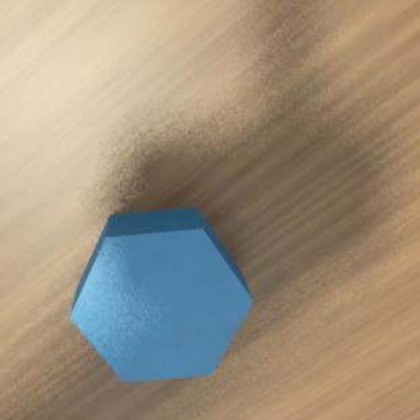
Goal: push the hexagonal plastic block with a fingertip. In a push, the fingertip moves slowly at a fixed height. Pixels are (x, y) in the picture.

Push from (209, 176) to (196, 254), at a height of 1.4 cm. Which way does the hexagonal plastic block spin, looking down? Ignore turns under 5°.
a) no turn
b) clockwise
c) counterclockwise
b
